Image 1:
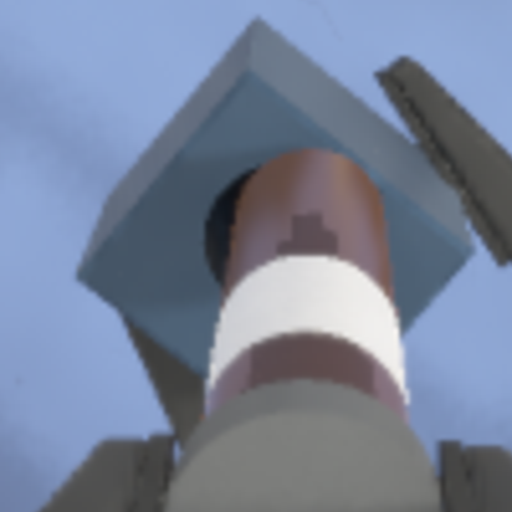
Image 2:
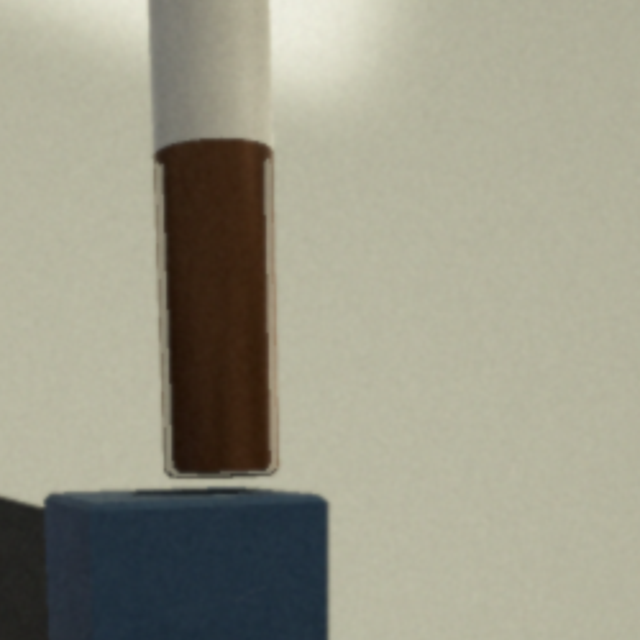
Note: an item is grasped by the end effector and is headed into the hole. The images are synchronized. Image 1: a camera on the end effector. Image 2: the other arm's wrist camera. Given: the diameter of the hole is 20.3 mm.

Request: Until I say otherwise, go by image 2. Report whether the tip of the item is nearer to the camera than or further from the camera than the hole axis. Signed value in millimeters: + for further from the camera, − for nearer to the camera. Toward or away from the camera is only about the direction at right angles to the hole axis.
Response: +1

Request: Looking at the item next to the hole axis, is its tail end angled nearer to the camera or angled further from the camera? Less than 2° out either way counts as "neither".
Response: neither

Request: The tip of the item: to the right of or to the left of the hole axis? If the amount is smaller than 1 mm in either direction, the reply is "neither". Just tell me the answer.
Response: right

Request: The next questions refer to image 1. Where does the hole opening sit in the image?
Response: (283, 240)

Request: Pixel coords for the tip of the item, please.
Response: (310, 219)

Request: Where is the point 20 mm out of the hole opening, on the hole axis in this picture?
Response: (281, 284)

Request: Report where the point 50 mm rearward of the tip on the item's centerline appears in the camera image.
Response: (307, 344)

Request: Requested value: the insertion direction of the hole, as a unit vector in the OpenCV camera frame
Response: [0.00, -0.24, 0.97]

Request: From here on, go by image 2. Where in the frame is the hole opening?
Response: (192, 492)

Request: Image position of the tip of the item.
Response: (221, 476)

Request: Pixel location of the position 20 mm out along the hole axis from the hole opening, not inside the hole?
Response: (190, 365)

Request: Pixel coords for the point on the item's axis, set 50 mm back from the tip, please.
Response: (212, 152)

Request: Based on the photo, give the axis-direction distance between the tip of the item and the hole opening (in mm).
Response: 2 mm

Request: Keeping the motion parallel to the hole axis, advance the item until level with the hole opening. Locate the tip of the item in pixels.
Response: (222, 491)

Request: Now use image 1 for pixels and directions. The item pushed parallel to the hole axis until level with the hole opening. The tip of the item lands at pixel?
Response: (310, 214)
